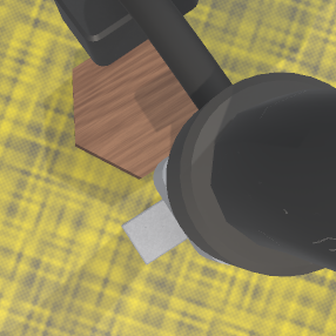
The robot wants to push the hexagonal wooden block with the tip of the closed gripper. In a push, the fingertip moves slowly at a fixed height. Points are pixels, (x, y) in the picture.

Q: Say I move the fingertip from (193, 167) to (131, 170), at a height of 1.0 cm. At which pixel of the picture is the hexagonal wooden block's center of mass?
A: (136, 105)

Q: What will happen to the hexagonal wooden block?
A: It slides, and turns clockwise by about 20° (seen from above).
